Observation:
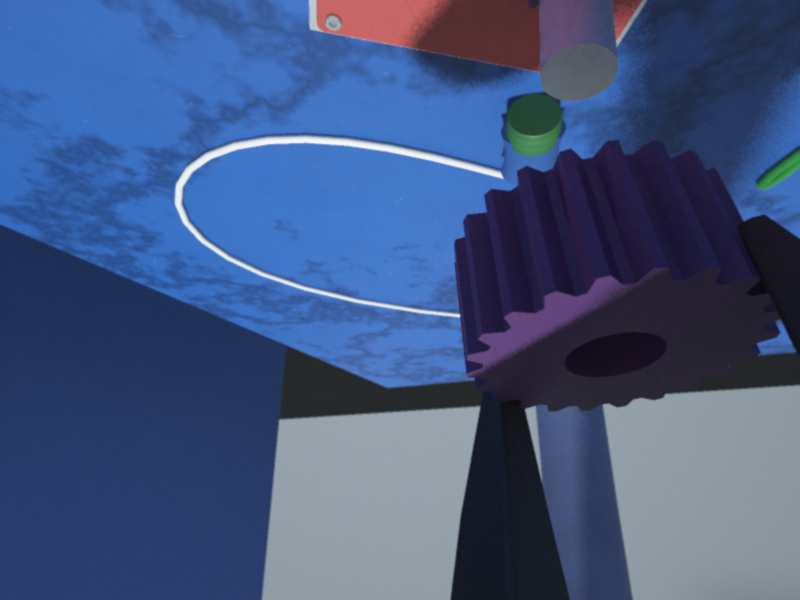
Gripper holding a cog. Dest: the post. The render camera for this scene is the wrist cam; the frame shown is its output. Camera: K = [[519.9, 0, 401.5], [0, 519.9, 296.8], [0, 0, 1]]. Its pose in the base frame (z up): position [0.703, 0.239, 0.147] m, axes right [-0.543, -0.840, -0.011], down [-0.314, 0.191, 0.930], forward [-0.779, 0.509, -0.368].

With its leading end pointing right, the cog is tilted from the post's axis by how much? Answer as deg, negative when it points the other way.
-10
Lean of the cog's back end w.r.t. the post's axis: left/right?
right
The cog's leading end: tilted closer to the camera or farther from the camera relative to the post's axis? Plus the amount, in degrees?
farther, 9°
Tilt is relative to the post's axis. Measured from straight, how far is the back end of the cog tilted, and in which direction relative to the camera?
9°, toward the camera
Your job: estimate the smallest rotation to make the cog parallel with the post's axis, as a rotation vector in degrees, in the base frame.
[-12, -6, 1]
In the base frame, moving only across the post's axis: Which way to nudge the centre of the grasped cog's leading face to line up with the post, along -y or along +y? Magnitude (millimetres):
-y, 1.1 mm
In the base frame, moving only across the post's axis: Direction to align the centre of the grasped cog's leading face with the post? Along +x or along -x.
+x
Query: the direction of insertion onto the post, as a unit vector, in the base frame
[-0.05, -0.06, -1.00]
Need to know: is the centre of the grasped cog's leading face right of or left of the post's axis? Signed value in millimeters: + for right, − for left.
-0.7
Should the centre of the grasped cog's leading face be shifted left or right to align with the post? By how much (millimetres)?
right, 0.7 mm
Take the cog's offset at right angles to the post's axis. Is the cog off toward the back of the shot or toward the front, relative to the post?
Toward the back
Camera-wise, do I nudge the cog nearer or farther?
nearer
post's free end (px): (578,74)
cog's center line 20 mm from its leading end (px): (613,351)
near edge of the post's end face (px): (577,44)
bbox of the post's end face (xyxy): [540, 43, 617, 100]
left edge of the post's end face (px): (540,81)
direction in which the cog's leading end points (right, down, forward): [-0.03, -0.83, 0.55]
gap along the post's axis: 34.4 mm
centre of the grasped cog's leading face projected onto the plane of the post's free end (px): (574,82)
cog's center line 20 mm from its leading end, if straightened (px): (587,360)
